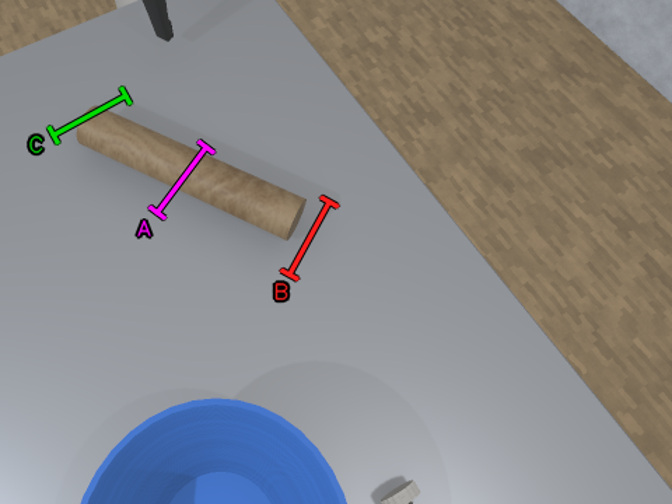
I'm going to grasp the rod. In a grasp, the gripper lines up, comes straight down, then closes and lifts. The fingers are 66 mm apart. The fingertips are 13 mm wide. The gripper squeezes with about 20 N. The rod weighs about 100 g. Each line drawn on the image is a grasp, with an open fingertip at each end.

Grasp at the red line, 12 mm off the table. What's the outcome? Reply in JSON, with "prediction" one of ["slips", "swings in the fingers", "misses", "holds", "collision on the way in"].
{"prediction": "misses"}
